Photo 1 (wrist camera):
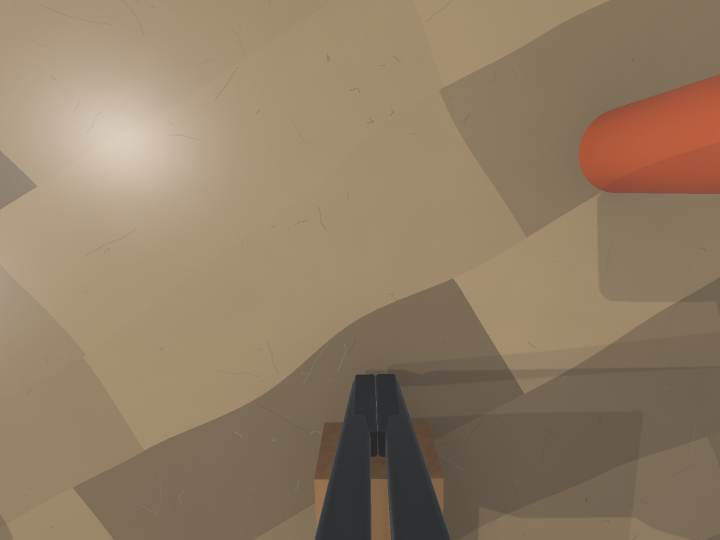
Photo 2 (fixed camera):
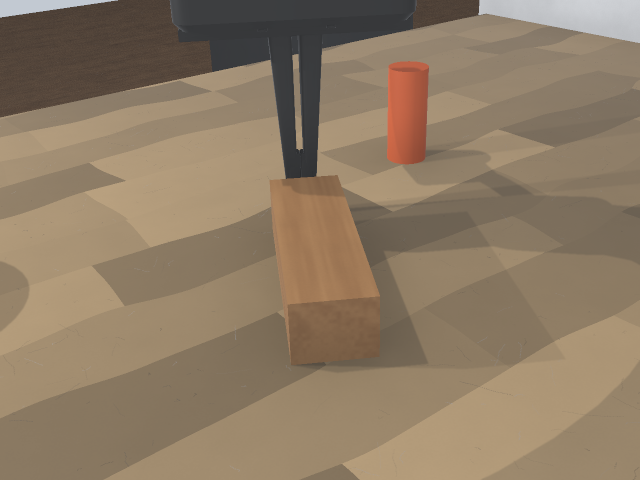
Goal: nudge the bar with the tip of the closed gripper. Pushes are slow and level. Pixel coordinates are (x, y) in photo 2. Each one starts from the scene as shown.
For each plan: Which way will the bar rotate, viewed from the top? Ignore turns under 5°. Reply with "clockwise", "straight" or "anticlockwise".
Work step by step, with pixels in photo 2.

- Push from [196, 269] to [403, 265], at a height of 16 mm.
Center of mass: [317, 257]
Looking along the push, its line passes 11 mm right of the center of mass.
Pushing on the right turns it counterclockwise.
Answer: anticlockwise

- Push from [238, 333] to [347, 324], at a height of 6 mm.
Center of mass: [317, 257]
Looking along the push, its line passes 45 mm right of the center of mass.
Pushing on the right turns it counterclockwise.
Answer: anticlockwise

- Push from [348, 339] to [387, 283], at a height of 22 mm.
Center of mass: [317, 257]
Looking along the push, its line passes 43 mm right of the center of mass.
Pushing on the right turns it counterclockwise.
Answer: anticlockwise

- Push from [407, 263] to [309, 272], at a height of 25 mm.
Center of mass: [317, 257]
Looking along the push, its line passes 31 mm left of the center of mass.
Pushing on the left turns it clockwise.
Answer: clockwise

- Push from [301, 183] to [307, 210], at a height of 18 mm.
Center of mass: [317, 257]
The line of the push goes through the center of mass.
That leaves almost no lever to turn it.
Answer: straight

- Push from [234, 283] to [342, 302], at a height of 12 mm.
Center of mass: [317, 257]
Looking along the push, its line passes 30 mm right of the center of mass.
Pushing on the right turns it counterclockwise.
Answer: anticlockwise
